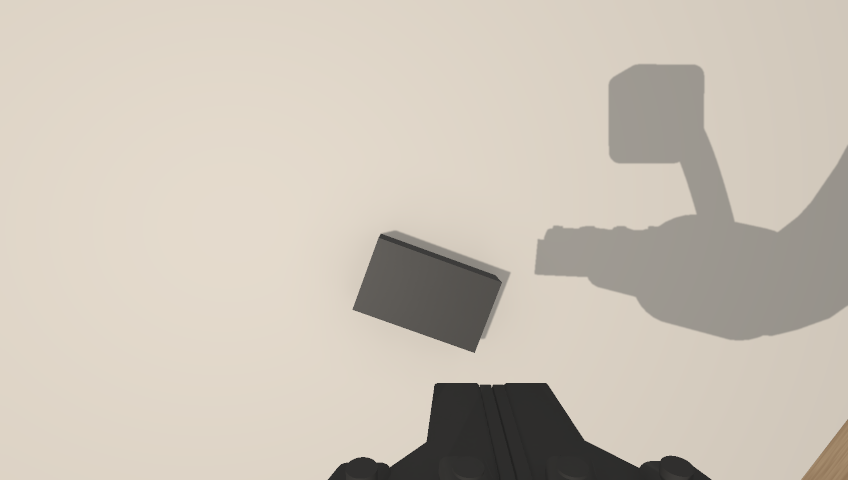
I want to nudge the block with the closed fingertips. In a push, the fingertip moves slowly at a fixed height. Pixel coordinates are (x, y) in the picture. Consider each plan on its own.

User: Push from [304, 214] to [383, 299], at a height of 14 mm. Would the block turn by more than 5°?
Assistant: Yes

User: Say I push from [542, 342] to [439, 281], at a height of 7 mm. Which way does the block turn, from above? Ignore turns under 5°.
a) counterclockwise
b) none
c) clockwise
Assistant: a

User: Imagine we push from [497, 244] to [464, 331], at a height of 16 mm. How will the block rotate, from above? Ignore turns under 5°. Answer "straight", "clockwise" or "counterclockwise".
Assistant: clockwise

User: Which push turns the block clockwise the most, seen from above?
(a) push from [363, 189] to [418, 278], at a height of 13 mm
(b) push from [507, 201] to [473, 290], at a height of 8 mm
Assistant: (b)

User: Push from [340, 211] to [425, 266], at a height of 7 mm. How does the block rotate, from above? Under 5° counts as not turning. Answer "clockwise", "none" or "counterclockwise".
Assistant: clockwise

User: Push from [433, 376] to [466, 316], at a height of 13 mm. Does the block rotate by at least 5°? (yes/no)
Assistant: yes
